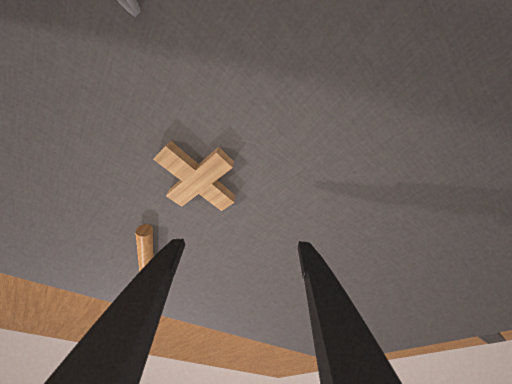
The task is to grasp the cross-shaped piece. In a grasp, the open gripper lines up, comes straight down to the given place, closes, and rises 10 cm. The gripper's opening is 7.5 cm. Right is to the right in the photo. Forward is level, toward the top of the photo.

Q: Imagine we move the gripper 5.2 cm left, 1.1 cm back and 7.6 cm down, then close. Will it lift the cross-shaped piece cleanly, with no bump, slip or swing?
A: No.

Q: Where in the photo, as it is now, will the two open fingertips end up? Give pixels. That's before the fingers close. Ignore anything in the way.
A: (158, 185) and (232, 186)

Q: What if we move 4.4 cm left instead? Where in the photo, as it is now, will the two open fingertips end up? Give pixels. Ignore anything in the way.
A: (118, 240) and (231, 242)

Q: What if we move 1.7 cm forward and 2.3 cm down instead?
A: (189, 200) and (296, 202)

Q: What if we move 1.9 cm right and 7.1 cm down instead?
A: (227, 179) and (306, 181)

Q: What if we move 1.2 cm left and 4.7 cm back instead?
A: (183, 276) and (275, 278)

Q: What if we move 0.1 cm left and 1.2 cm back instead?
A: (186, 251) and (293, 254)

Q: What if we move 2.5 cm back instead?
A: (193, 262) and (293, 264)

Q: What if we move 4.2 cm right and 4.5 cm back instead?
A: (249, 276) and (342, 278)

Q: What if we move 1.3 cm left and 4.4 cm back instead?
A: (180, 274) and (273, 276)
